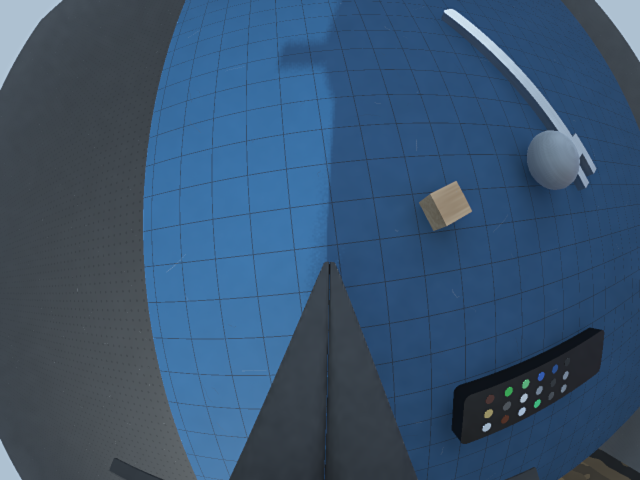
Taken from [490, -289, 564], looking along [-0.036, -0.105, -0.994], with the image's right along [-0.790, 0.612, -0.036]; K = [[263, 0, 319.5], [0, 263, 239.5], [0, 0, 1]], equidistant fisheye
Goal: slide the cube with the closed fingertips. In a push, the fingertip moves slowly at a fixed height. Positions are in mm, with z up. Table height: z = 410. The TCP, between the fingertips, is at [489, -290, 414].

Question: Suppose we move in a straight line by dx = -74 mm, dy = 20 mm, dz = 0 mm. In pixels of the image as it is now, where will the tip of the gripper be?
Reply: [443, 216]

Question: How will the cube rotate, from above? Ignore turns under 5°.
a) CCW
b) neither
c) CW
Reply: a

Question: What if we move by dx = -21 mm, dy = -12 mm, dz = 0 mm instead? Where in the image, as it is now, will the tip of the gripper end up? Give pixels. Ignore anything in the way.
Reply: [344, 227]

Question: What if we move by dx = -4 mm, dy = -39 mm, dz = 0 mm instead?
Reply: [293, 210]
